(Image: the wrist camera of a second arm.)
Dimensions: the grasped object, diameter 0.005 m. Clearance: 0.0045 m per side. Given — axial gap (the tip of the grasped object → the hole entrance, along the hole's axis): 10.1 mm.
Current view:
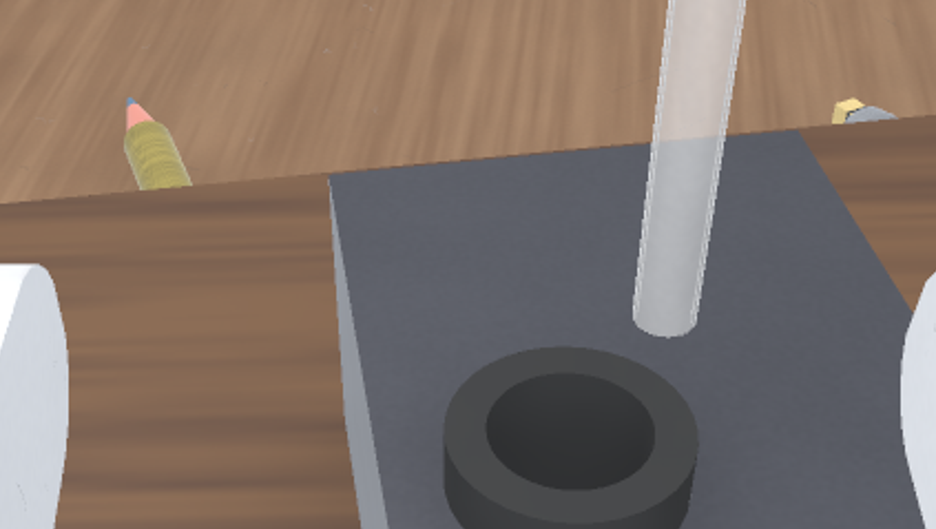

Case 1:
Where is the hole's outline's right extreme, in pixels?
(655, 438)
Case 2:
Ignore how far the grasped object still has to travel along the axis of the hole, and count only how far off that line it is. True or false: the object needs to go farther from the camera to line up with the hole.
False
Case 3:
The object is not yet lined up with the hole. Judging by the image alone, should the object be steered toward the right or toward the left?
Toward the left
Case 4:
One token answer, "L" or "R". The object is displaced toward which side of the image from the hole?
R
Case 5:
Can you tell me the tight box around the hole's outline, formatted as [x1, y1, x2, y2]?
[485, 373, 654, 490]
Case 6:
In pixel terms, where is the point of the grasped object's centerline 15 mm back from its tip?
(686, 155)
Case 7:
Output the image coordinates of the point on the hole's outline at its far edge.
(577, 373)
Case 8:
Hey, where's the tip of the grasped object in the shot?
(664, 316)
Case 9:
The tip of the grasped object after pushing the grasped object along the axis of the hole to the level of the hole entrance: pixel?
(651, 409)
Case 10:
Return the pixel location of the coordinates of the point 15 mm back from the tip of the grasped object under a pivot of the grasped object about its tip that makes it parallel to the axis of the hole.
(685, 154)
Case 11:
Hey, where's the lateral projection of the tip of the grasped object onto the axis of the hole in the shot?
(577, 336)
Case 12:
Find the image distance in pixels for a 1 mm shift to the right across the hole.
12.2
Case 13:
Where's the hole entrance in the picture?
(570, 429)
